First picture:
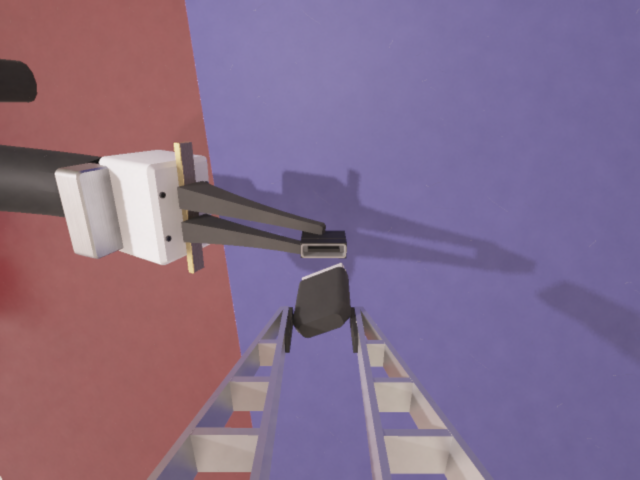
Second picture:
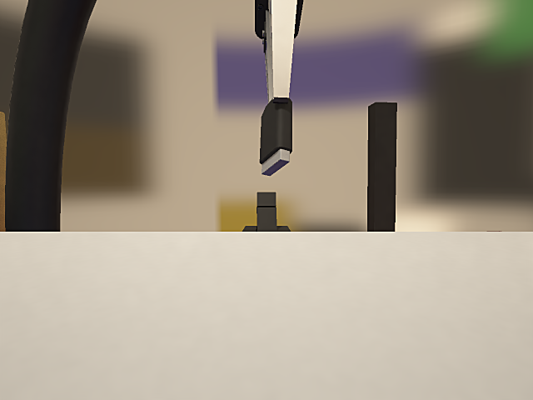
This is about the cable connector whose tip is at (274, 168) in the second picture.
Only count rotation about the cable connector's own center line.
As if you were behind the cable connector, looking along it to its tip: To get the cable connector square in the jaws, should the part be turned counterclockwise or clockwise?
Clockwise

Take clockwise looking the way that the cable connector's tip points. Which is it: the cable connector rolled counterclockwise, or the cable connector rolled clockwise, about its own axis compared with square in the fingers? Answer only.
Counterclockwise

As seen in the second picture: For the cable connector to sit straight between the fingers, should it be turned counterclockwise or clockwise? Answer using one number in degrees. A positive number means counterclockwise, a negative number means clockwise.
24

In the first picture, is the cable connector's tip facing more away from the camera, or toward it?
Away
